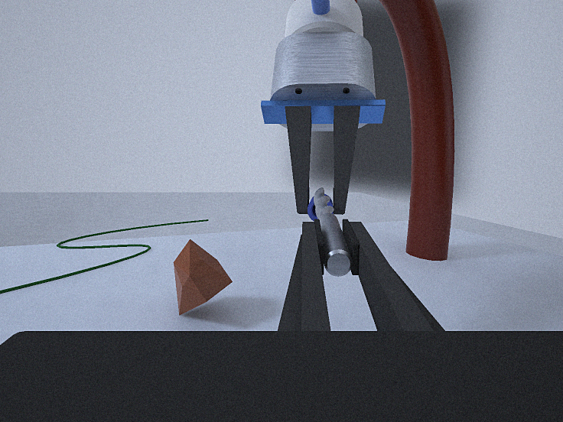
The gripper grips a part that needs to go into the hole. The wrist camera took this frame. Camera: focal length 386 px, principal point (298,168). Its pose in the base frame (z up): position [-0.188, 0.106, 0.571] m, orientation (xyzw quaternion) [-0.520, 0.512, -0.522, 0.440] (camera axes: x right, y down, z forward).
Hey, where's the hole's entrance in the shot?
(320,210)
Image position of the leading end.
(320,194)
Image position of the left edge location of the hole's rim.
(312,210)
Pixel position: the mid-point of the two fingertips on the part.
(330,231)
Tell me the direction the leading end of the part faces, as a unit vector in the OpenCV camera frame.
[0.00, -0.14, 0.99]
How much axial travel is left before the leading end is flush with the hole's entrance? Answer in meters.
Unclear from nearly end-on: about 0.0000 to 0.0190 m. A side view would settle it.
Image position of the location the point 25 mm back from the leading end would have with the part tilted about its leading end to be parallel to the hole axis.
(319,198)
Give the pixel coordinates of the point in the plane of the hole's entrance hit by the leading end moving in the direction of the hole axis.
(321,192)
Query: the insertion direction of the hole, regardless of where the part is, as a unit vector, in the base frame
[0.99, -0.15, -0.05]
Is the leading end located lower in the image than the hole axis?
No
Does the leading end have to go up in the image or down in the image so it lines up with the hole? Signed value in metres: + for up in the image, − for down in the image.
-0.0105
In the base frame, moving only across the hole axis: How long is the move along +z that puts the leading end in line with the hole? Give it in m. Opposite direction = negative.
-0.0105
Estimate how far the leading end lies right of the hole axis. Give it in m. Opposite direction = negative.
0.0005
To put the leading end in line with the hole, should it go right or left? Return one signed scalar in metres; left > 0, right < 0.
0.0005
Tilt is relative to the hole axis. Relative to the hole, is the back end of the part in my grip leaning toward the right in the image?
Yes
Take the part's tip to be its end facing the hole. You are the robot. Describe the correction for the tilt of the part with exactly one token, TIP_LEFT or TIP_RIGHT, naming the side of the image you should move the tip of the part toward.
TIP_RIGHT
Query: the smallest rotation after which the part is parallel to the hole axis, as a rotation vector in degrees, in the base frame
[1, 7, -5]
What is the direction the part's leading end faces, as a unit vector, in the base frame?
[1.00, -0.06, 0.08]
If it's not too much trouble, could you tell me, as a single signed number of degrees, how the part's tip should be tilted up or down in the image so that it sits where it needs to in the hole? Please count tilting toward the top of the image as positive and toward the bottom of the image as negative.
-8°
